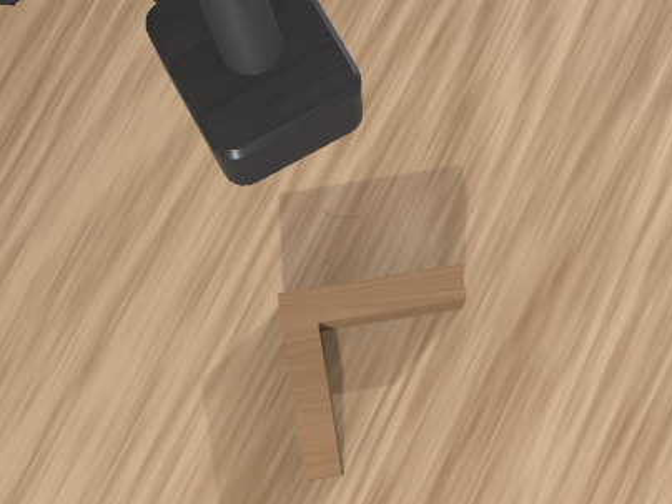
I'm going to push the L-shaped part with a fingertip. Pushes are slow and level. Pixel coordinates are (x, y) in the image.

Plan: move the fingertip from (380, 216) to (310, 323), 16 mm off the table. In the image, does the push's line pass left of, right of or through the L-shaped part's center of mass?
Left of it

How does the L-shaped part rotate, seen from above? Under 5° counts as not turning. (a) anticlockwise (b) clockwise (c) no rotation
a
